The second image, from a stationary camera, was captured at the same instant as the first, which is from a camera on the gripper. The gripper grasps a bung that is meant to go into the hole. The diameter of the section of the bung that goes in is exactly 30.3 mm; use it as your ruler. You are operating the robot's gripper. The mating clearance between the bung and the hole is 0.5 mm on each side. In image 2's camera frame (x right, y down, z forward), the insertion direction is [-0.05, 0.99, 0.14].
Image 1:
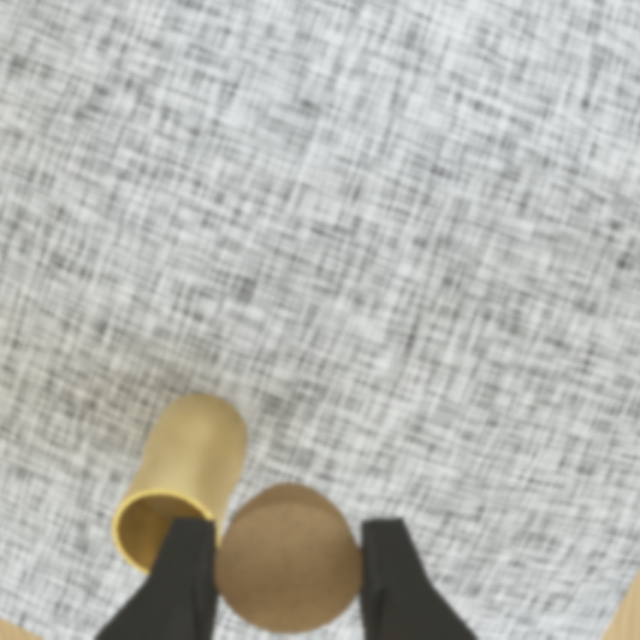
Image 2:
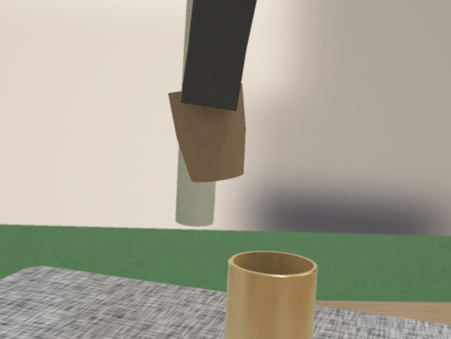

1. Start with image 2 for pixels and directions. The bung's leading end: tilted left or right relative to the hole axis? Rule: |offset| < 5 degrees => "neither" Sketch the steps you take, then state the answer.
Leading end at [217, 176]
30 mm back along its center line: [207, 108]
If it were straight, that would be at [220, 107]
The difference has a component of 12.8 px left
At about 2.32 px/mm, that's 12.8 / 2.32 = 5.5 mm
Its back end leans asin(5.5 / 30) = 11° that way, so its leading end points right
So: Right

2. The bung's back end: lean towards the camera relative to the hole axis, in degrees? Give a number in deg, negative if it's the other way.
1

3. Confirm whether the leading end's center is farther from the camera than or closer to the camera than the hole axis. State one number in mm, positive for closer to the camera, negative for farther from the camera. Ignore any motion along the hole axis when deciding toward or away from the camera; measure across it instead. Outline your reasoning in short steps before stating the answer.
Image 2: leading end at [217, 176], hole at [273, 262]
Image 1: leading end at [289, 522], hole at [164, 536]
Let g be the gap along the axis, d the offset away from image 2's camera, and s the offset to the right in image 2
s ≈ -24.9 mm
In image 2 it looks 35.2 mm out along the axis: 0.96 g + 0.27 d + 0.01 s = 35.2
In image 1 it looks 29.8 mm across the axis (right is positive): 0.97 d + 0.23 s = 29.8
Solving: g = 26.6 mm, d = 36.6 mm
So: -36.6
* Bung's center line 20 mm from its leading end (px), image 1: [289, 545]
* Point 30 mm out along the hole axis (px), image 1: [146, 584]
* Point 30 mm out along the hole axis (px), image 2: [278, 185]
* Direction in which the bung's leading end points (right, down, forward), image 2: [0.13, 0.98, 0.15]
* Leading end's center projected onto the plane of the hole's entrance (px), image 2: [214, 236]
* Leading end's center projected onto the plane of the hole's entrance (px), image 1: [290, 482]
